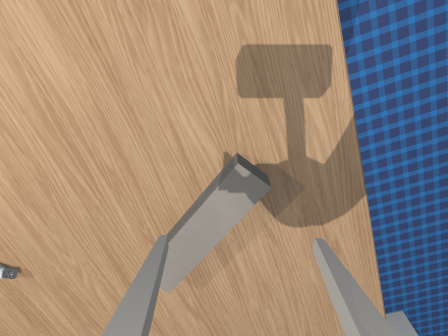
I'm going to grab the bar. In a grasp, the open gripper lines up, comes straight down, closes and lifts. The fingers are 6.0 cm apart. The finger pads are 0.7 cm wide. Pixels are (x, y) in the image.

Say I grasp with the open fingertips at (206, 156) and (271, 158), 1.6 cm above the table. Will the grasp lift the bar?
No
